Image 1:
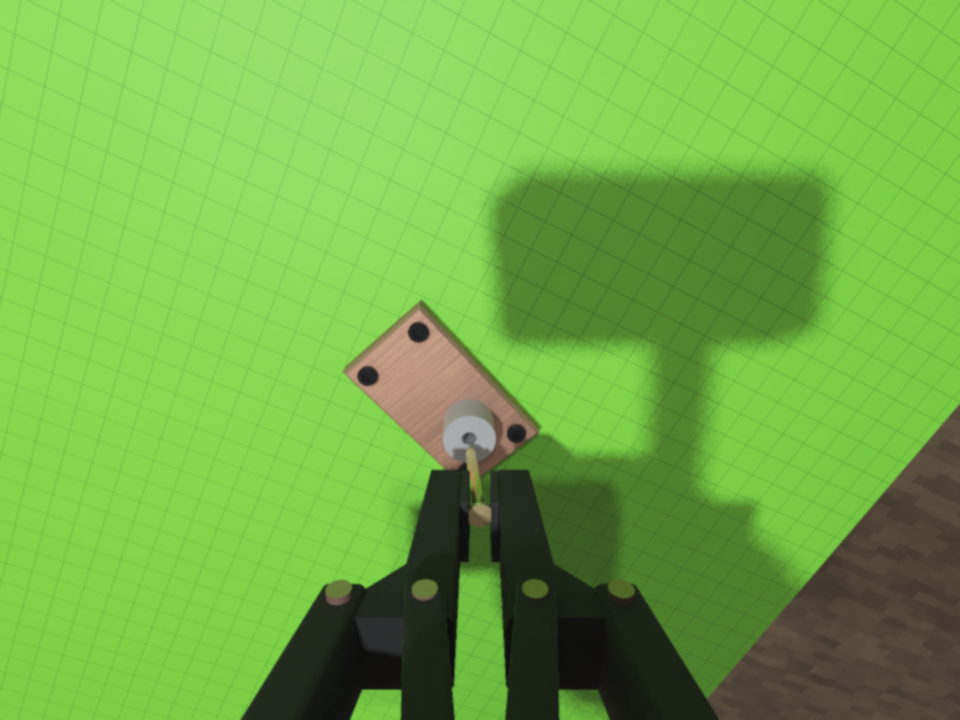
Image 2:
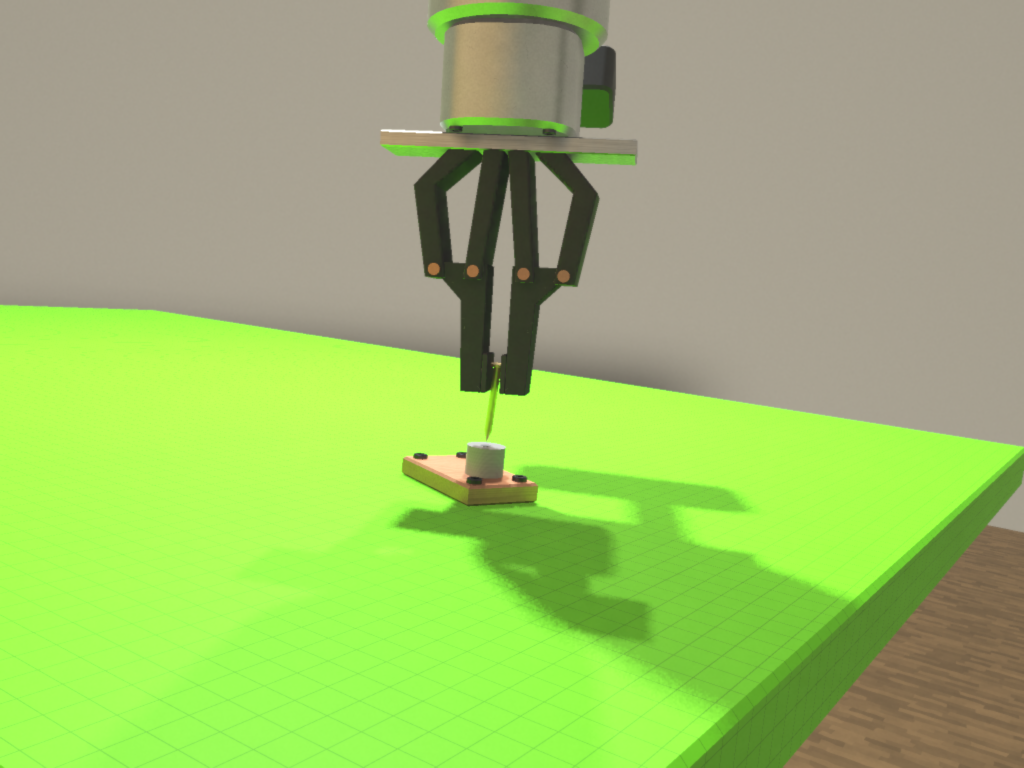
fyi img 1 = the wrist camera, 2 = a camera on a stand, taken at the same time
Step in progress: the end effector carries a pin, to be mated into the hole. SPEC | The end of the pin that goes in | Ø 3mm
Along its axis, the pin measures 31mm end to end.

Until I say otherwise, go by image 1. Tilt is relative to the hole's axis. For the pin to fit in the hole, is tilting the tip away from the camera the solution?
Yes
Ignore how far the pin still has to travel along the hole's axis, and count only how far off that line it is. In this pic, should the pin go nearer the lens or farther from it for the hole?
Nearer
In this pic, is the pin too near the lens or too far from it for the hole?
Too far
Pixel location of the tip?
(469, 445)
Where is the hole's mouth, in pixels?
(469, 439)
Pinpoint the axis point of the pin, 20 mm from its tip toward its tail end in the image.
(475, 487)
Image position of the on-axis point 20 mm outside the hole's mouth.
(470, 477)
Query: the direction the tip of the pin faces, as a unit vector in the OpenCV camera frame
[-0.10, -0.40, 0.91]
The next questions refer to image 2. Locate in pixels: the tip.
(486, 441)
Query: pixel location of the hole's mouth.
(486, 445)
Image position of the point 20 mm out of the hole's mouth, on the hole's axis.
(491, 395)
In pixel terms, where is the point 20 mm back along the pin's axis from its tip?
(493, 392)
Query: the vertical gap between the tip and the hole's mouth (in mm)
1.9 mm
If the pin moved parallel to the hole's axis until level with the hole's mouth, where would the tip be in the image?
(486, 445)
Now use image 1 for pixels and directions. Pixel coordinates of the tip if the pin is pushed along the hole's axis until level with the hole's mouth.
(469, 442)
